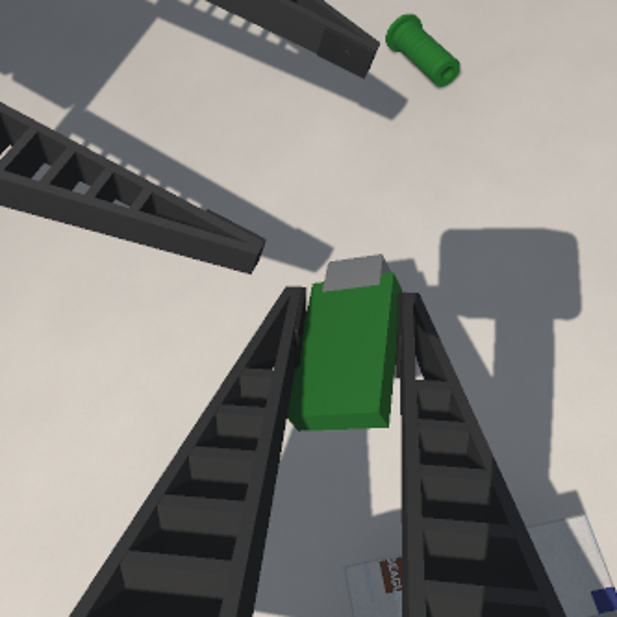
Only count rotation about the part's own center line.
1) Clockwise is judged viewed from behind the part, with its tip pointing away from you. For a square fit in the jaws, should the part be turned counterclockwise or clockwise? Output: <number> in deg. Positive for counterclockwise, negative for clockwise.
-21
